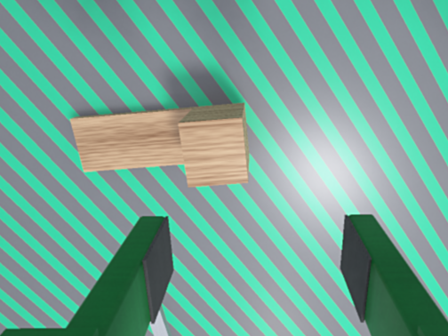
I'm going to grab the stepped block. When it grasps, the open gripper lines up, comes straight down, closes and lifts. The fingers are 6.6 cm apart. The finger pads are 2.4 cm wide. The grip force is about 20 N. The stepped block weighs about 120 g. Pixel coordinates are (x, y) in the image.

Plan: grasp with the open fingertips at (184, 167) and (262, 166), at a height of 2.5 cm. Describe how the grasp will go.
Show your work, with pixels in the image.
Way in: clear.
The fingers overlap it by 4.2 cm from their tips.
Width at the pads: 4.4 cm
Once gripped, the pads press on it head-on.
Weight: about 120 g
Center of mass: (195, 141), 2.9 cm horizontally from the middle of where it's gripped
The pads can hold that.
Answer: It's held firmly, and lifts cleanly.
